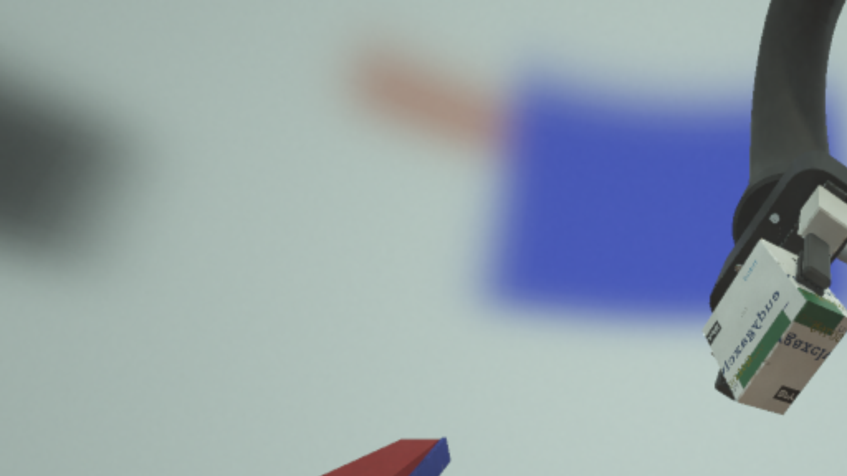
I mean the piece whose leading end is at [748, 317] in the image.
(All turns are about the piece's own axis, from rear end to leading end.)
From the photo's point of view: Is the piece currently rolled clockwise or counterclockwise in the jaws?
Counterclockwise

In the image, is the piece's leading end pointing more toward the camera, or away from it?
Toward
